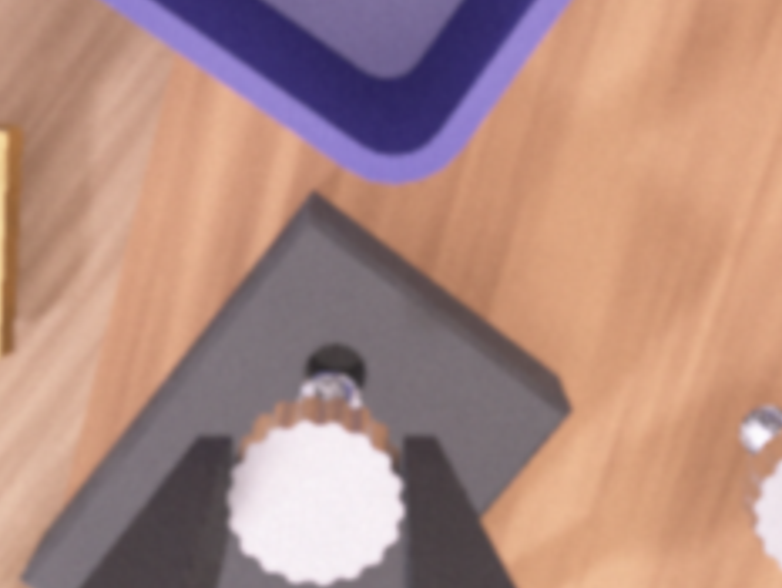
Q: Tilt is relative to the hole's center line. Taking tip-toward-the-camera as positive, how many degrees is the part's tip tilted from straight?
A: 3 degrees
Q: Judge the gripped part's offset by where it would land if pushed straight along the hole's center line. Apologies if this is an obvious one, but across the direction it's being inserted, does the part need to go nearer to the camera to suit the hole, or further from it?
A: nearer
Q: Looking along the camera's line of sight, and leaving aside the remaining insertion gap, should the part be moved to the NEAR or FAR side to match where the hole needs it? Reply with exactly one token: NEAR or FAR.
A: NEAR
